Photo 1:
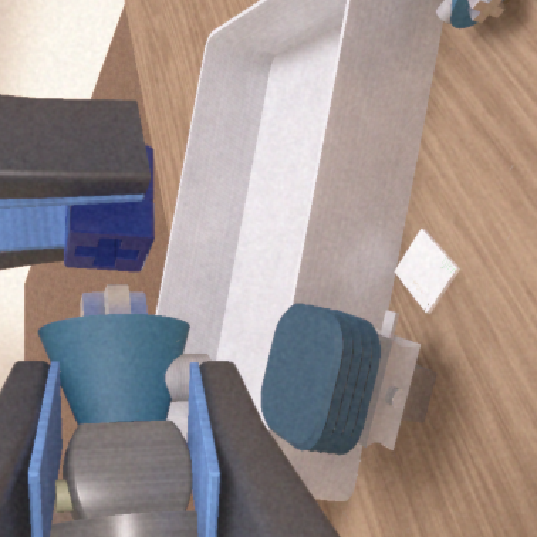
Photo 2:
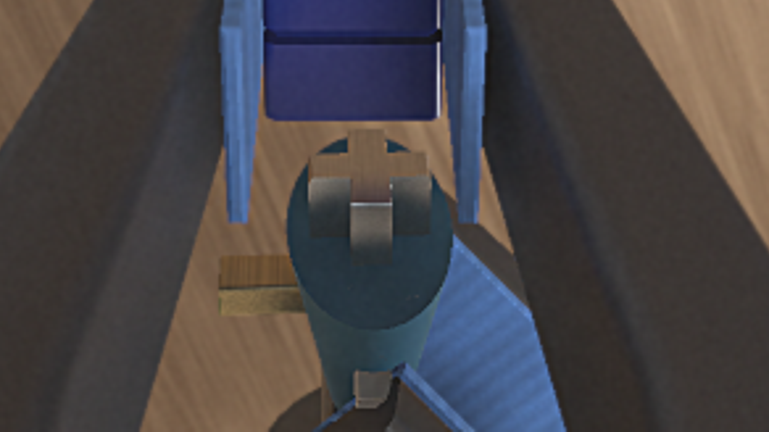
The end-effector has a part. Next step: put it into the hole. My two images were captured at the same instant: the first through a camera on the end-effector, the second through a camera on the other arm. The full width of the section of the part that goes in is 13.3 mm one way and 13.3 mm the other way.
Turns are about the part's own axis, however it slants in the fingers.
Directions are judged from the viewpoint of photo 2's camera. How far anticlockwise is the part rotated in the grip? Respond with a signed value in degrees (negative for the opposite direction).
10.3
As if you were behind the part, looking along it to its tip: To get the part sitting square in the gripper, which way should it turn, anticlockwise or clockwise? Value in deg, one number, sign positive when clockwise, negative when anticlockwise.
-10.3
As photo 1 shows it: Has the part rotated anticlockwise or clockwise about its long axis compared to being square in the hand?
Clockwise
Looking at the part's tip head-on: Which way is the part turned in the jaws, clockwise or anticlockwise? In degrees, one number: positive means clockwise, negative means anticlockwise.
-10.3
